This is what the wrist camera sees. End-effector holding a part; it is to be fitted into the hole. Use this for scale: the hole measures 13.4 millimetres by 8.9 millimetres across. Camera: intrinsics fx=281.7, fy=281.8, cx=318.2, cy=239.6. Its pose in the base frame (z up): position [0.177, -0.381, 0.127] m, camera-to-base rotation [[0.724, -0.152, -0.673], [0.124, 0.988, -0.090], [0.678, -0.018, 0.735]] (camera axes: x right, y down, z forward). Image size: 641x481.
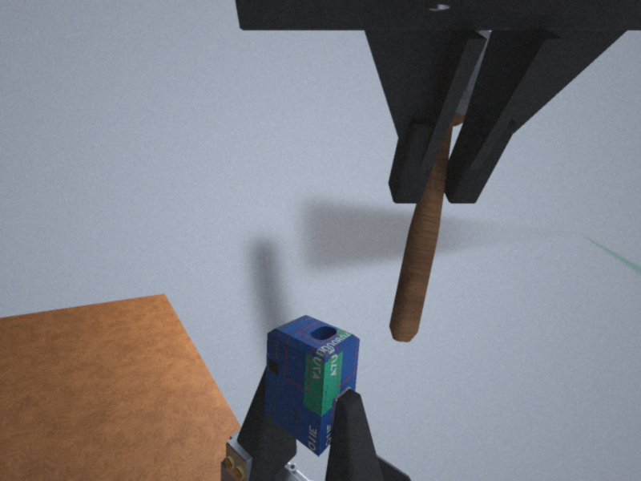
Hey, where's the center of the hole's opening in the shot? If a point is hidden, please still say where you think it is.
[323, 332]

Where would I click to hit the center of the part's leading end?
[401, 339]

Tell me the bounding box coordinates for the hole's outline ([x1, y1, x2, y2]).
[310, 326, 336, 339]

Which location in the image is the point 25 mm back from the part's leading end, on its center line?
[415, 271]

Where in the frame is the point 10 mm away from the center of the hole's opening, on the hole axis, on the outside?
[325, 311]

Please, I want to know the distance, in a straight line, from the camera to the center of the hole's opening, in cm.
13.0 cm

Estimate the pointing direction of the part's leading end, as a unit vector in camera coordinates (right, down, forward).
[-0.18, 0.98, 0.06]

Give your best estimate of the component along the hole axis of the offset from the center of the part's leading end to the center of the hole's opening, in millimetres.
9.6

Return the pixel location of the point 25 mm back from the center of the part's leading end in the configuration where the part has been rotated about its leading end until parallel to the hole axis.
[408, 272]

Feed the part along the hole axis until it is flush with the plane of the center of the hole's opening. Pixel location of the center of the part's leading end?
[398, 364]

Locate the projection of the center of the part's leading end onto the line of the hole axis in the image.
[325, 311]

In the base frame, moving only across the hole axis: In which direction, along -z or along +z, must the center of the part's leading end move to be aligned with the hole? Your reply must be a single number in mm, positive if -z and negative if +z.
3.4

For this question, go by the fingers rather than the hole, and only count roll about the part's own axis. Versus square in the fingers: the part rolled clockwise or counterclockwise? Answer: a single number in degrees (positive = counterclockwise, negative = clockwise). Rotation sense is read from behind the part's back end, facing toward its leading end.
21

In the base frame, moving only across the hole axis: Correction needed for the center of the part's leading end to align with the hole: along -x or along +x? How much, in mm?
32.4 mm -x

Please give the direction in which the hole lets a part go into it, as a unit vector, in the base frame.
[-0.30, 0.95, 0.06]

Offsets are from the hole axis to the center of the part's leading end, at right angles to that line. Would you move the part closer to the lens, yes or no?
No

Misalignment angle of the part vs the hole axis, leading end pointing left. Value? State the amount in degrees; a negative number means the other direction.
6

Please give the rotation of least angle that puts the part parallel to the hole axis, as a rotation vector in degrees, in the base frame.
[9, 3, -1]

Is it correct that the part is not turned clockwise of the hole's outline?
No

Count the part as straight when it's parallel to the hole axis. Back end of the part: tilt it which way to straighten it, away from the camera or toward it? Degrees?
Toward the camera, 7°
